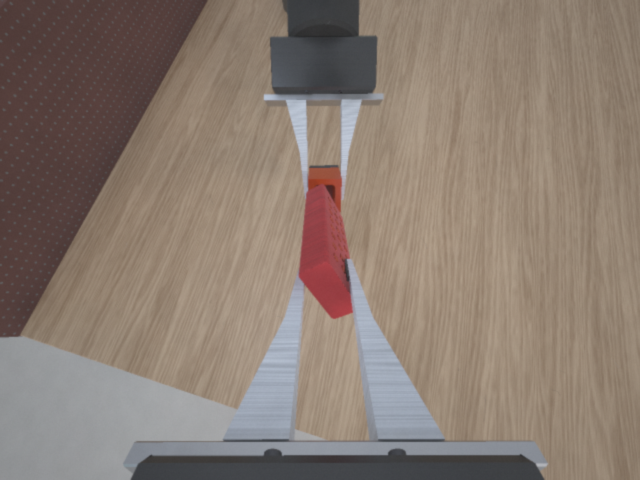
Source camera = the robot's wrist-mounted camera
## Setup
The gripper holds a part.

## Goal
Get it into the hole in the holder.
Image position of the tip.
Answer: [325, 206]

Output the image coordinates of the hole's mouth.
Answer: [324, 206]

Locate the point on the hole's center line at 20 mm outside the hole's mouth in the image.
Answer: [325, 214]

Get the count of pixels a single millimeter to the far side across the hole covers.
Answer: 0.9

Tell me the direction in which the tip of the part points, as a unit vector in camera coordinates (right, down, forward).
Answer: [-0.01, -0.55, 0.84]

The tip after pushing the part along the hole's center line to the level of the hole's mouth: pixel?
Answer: [324, 201]

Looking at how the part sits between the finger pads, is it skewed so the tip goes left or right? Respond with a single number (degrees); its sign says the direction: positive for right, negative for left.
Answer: -1

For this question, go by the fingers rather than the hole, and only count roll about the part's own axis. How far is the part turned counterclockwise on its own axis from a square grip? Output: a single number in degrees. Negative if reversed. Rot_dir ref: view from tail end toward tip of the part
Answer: 28

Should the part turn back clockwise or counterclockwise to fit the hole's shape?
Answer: clockwise

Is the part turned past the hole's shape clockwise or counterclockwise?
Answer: counterclockwise

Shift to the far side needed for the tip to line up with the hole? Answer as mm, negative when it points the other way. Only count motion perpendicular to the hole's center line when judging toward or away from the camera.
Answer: 6

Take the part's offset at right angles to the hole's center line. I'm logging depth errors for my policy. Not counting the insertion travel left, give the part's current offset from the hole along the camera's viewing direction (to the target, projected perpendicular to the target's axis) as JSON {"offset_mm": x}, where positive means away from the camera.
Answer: {"offset_mm": -6}

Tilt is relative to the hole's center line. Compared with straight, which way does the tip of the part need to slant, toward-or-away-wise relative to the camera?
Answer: Away from the camera
